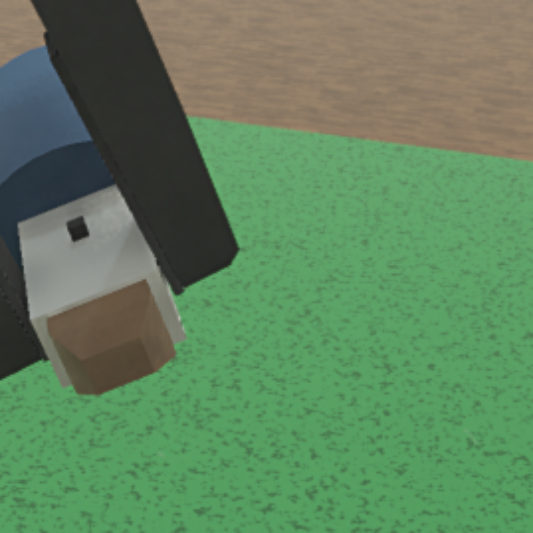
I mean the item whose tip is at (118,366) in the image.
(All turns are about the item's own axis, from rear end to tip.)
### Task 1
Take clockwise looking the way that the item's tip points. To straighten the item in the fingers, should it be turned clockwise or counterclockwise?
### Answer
Clockwise
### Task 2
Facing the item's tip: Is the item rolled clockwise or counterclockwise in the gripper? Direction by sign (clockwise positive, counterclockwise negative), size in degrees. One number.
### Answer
5
